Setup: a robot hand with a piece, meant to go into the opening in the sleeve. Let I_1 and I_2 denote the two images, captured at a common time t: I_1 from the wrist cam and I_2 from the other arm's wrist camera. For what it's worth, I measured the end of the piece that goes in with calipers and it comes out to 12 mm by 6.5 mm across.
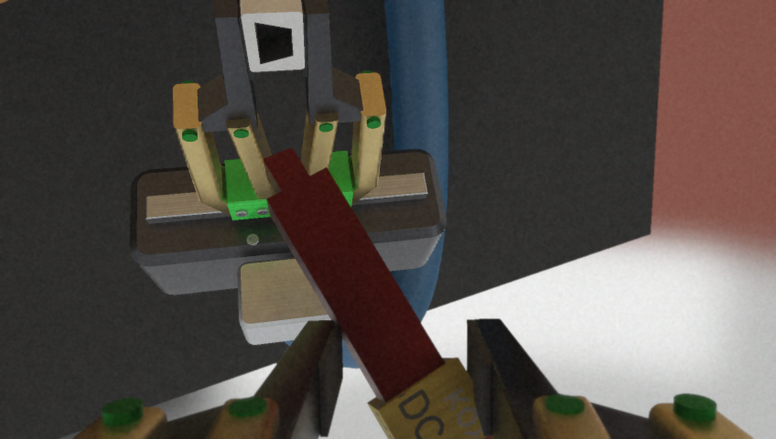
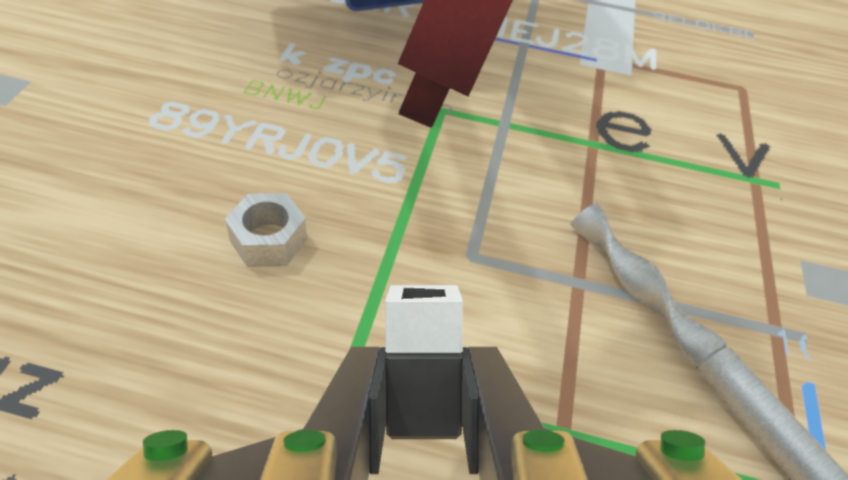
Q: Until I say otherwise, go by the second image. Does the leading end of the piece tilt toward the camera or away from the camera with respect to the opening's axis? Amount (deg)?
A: 12.2° away

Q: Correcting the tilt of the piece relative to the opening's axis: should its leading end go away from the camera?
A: No

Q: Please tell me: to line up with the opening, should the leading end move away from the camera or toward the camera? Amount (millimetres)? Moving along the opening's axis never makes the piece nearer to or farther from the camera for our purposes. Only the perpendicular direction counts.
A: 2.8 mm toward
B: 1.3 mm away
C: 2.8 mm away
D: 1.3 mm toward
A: D

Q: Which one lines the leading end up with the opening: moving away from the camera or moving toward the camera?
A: Toward

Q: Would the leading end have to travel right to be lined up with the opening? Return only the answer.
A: Yes

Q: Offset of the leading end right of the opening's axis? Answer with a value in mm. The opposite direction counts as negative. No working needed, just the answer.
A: -1.5

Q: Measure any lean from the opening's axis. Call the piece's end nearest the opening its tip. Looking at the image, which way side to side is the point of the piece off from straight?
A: Left
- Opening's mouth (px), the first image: [275, 43]
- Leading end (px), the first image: [278, 160]
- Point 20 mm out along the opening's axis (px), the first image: [282, 117]
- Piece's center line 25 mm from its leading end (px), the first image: [341, 266]
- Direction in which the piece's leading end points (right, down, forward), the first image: [-0.52, -0.85, 0.12]
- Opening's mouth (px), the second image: [423, 292]
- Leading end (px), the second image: [415, 118]
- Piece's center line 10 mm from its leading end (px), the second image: [438, 66]
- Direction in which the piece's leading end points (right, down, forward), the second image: [-0.41, 0.87, 0.26]
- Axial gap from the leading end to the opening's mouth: 31.3 mm
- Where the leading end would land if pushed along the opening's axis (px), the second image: [415, 291]
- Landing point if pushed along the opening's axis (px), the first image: [267, 40]

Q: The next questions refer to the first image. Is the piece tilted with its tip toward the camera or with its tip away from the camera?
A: It's tilted 11.7° with its tip toward the camera.
